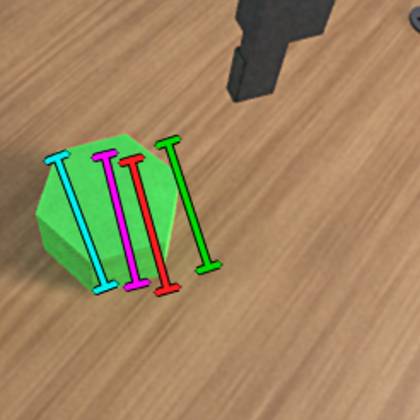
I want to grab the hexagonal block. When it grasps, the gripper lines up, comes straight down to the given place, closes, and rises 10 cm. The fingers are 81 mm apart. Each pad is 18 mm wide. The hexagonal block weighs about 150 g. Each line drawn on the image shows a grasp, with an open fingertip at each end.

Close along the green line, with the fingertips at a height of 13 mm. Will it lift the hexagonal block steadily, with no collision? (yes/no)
no
